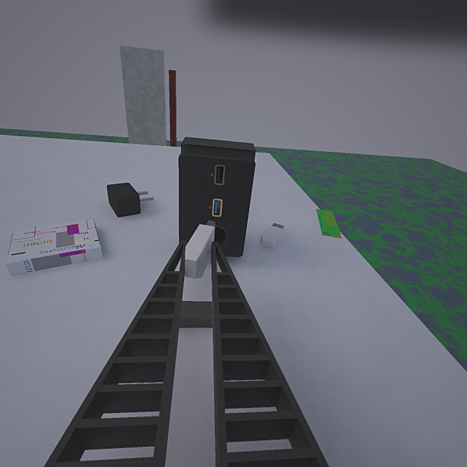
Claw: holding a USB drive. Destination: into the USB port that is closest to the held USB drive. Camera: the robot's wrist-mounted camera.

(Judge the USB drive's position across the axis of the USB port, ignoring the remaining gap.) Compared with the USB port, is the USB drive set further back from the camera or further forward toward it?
Further forward

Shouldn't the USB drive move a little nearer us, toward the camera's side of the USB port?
No

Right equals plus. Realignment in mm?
2.5 mm

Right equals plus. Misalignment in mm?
-2.5 mm

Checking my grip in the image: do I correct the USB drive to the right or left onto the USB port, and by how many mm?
Right, 2.5 mm

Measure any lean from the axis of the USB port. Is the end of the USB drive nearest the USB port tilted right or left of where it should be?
right
